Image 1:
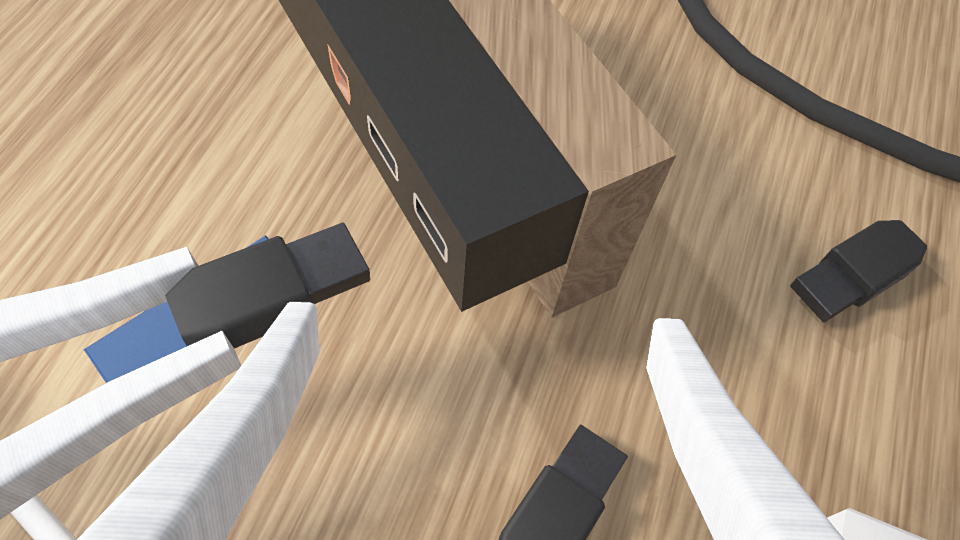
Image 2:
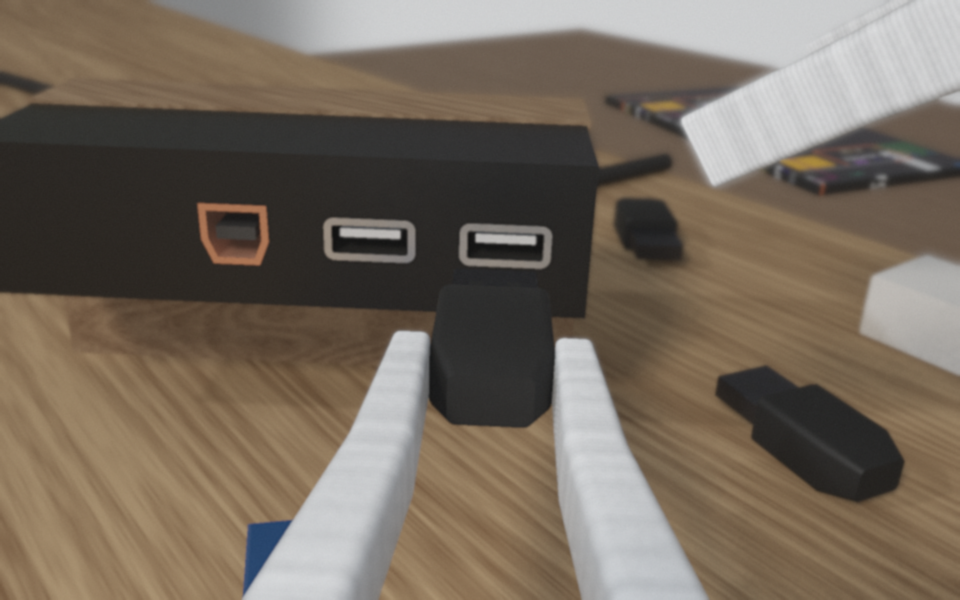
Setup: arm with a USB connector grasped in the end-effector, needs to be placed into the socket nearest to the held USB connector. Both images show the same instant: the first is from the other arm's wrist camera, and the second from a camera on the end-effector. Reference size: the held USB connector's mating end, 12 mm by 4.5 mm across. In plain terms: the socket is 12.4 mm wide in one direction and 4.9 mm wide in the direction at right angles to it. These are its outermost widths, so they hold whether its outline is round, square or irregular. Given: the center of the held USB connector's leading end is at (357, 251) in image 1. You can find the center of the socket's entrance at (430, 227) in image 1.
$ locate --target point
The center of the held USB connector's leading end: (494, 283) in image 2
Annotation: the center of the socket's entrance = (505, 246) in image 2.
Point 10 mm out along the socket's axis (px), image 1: (383, 247)
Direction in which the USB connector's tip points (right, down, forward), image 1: [0.88, -0.38, 0.30]
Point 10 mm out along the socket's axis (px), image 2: (504, 270)
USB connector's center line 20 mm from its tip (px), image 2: (492, 343)
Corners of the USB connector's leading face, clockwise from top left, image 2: (454, 267), (536, 271), (535, 299), (453, 296)
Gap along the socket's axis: 15 mm
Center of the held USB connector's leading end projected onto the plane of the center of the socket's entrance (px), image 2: (496, 245)
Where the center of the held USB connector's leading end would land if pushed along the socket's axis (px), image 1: (427, 221)
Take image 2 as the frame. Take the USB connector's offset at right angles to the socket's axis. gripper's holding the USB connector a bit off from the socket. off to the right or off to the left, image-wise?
to the left
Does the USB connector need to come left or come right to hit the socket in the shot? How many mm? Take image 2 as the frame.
Right, 1 mm
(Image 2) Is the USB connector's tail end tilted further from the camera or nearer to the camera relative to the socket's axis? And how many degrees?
Nearer, 2°
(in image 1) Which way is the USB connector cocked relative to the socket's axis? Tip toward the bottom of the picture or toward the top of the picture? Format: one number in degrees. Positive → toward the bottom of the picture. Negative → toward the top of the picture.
1
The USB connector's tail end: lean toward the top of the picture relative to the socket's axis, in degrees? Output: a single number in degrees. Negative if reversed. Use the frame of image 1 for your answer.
1
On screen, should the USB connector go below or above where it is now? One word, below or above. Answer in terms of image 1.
below
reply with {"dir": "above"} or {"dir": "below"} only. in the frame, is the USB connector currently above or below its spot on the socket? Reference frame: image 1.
{"dir": "above"}
